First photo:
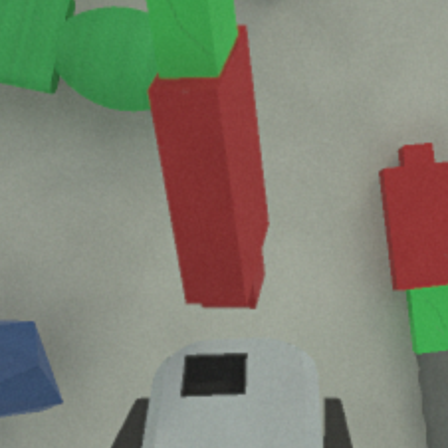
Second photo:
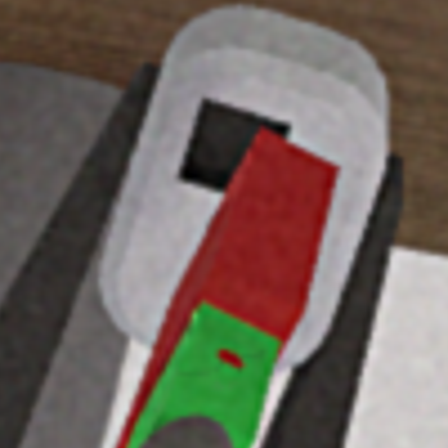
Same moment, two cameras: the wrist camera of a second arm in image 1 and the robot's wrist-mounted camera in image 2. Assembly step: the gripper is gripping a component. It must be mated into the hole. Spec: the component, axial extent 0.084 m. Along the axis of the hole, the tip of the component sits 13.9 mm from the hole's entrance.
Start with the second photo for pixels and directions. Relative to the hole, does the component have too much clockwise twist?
Yes.

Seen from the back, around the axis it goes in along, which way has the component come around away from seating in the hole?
Clockwise

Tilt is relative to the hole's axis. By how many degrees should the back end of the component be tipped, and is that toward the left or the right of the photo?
4°, toward the right.

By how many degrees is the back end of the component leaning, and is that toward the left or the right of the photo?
4°, toward the left.

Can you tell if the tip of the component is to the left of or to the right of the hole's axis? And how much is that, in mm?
Right, 3.6 mm

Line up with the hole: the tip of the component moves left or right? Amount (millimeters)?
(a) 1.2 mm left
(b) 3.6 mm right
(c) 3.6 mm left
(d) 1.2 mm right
c
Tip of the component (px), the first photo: [234, 292]
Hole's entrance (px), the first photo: [214, 374]
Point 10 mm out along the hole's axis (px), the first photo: [210, 319]
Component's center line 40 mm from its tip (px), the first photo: [194, 18]
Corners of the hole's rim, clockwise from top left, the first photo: [187, 356], [245, 353], [243, 393], [182, 395]
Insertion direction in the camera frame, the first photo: [0.00, 0.86, 0.52]
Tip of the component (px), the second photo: [262, 208]
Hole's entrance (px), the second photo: [233, 152]
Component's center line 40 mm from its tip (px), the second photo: [198, 412]
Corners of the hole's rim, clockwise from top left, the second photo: [204, 100], [288, 126], [262, 203], [179, 178]
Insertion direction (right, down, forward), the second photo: [0.02, -0.33, 0.94]
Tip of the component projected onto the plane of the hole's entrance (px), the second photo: [270, 155]
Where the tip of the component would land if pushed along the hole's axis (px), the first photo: [239, 369]
